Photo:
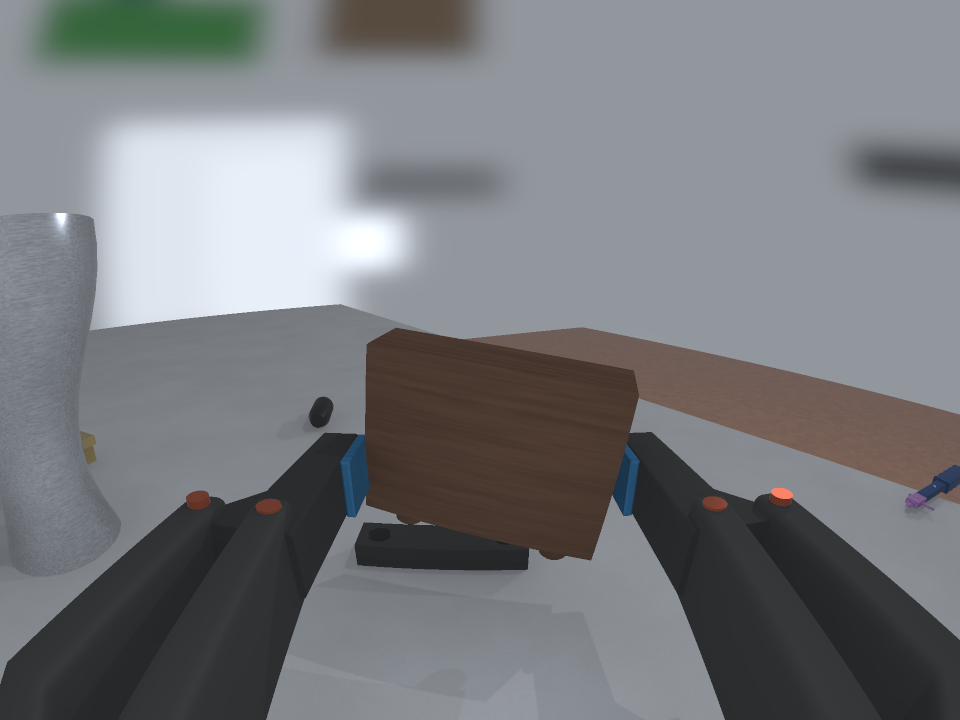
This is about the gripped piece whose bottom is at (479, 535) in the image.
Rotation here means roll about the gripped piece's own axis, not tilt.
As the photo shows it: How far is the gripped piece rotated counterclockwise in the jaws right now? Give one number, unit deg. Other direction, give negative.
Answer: -14

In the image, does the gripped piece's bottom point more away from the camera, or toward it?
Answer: away
